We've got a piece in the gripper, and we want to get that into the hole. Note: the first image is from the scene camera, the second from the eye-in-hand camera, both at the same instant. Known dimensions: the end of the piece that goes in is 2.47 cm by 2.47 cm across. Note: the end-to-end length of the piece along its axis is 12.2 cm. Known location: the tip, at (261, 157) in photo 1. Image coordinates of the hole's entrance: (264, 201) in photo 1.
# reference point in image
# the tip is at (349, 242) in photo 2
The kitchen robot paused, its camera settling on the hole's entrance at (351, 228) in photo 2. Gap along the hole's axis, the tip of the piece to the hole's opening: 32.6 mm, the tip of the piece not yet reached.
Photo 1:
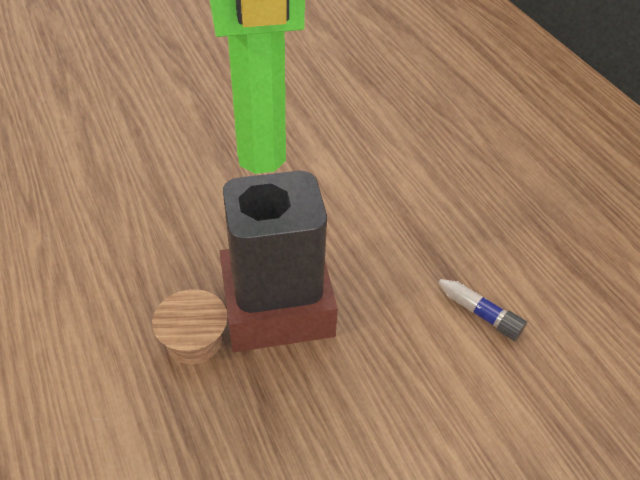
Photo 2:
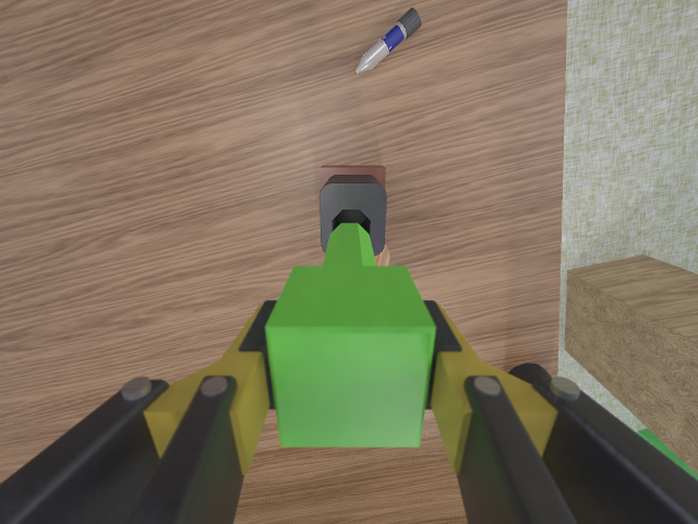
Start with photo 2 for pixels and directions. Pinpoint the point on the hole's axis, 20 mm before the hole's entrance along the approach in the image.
(351, 236)
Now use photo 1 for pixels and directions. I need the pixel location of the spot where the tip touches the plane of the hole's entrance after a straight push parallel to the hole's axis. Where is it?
(263, 200)
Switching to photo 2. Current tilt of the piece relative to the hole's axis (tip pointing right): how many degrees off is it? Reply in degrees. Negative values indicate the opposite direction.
0
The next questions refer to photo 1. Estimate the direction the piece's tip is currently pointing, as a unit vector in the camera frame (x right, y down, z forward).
[-0.03, 0.66, 0.75]
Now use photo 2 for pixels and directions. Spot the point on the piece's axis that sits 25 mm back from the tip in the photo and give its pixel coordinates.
(349, 255)
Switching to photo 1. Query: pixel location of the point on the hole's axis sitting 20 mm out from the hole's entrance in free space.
(263, 175)
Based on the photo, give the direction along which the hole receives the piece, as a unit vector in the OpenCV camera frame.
[-0.03, 0.67, 0.75]
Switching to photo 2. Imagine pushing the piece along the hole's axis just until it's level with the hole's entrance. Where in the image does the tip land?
(349, 228)
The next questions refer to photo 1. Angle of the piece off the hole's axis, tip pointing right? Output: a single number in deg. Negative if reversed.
0
